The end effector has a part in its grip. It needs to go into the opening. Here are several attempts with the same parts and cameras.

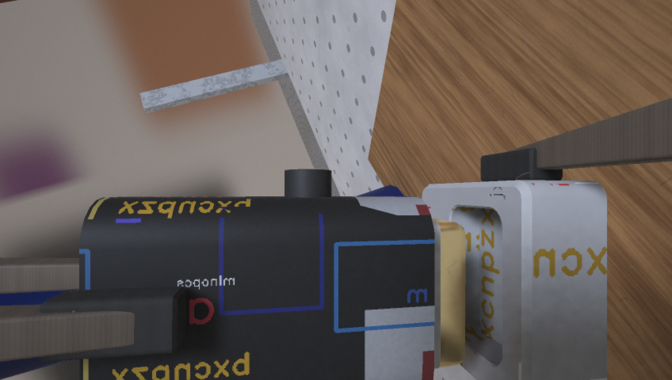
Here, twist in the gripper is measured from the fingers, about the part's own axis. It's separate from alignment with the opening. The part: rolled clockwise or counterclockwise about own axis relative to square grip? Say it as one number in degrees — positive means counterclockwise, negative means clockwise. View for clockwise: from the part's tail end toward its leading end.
0

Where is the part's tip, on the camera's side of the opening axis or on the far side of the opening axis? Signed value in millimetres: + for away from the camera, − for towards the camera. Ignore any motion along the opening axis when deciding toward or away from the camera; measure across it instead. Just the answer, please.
-2
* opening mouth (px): x=472, y=278
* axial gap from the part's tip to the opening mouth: 7 mm

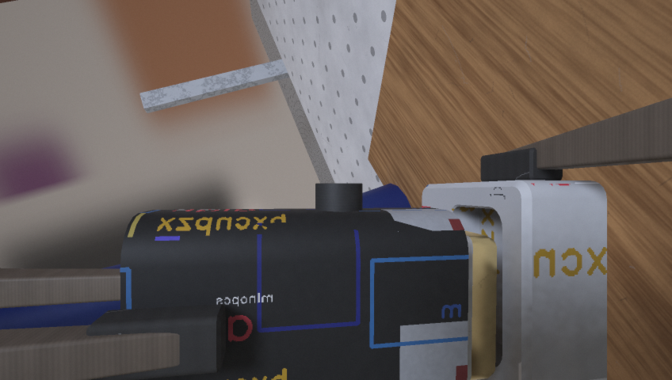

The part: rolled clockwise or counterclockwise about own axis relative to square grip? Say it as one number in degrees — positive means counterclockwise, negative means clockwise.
0

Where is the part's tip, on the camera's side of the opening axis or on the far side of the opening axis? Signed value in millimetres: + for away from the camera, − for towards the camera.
-2
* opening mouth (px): x=472, y=278
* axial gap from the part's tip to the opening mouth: 2 mm

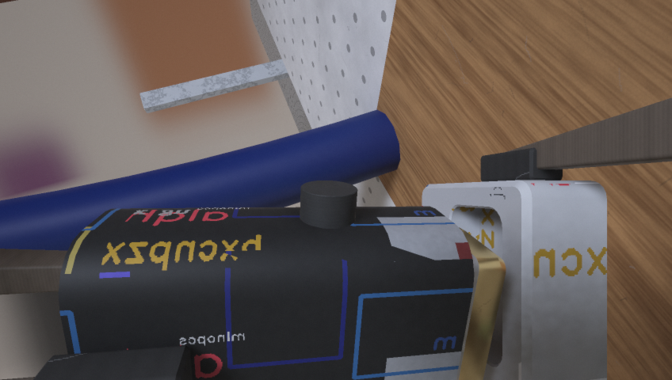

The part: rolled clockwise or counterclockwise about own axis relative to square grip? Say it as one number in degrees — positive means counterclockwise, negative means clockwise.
0

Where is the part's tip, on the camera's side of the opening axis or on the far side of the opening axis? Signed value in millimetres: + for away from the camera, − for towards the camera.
-7
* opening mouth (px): x=472, y=278
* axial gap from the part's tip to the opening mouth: 5 mm

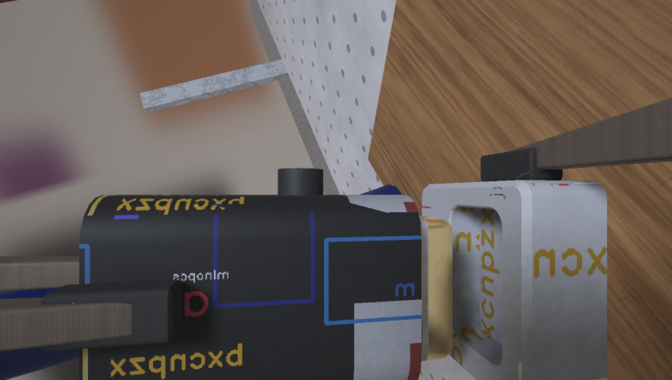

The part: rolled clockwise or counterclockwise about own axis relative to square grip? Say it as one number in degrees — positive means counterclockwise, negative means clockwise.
0

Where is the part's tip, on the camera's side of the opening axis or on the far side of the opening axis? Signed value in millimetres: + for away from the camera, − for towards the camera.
0
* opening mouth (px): x=472, y=278
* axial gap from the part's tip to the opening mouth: 9 mm
